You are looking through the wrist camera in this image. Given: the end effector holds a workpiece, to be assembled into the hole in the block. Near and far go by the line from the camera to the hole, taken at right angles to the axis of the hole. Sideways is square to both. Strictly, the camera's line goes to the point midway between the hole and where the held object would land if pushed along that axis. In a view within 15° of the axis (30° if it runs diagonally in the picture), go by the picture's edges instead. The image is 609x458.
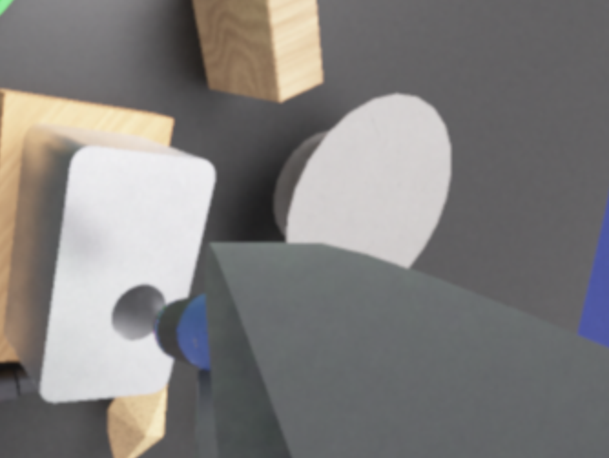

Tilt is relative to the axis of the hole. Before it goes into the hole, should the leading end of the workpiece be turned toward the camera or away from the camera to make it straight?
toward
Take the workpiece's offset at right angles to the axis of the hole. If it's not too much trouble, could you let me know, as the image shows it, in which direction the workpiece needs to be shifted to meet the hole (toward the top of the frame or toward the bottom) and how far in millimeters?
Toward the bottom of the frame, 5.1 mm
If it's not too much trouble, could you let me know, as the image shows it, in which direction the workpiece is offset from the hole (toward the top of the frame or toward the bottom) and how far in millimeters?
Toward the top of the frame, 5.1 mm
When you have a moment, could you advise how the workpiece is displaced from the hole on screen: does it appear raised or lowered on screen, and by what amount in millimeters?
Raised, 5.1 mm
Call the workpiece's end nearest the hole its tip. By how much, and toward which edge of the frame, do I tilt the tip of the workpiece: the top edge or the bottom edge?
6° toward the top edge
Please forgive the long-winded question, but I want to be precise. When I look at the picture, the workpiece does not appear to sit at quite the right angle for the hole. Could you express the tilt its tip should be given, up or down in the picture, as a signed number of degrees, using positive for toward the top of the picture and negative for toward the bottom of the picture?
+6°
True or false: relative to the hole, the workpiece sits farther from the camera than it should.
False
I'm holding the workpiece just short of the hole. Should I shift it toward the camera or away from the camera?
I should shift it away from the camera.
